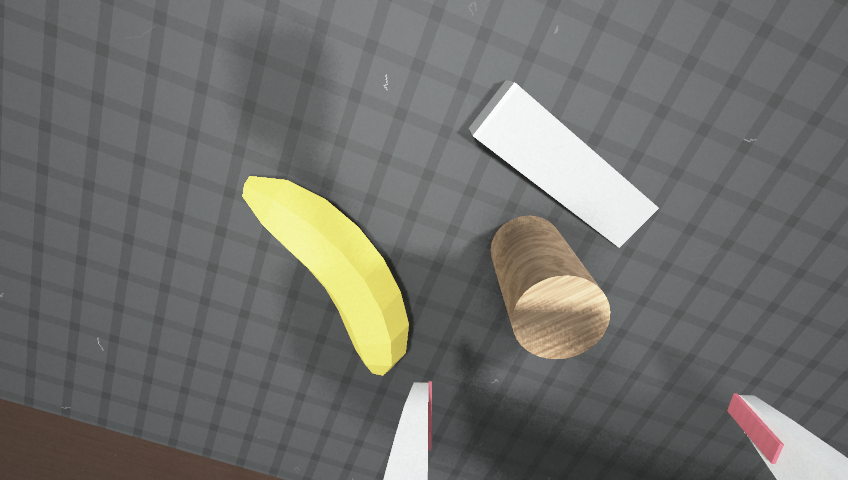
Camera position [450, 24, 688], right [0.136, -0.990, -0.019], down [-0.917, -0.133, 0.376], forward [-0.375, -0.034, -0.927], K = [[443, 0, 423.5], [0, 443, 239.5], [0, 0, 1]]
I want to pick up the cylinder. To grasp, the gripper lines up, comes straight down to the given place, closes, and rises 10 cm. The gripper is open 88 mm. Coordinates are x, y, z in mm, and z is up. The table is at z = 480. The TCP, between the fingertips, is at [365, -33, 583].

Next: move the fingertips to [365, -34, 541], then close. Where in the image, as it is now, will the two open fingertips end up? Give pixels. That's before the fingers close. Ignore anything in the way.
[435, 313] and [666, 322]

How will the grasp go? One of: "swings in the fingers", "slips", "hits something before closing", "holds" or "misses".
holds

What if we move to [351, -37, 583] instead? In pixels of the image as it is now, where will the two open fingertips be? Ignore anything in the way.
[437, 426] and [724, 437]

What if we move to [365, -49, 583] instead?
[485, 396] and [782, 408]

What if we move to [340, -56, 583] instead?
[491, 459] and [768, 470]

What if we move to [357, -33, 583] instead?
[428, 411] and [719, 422]
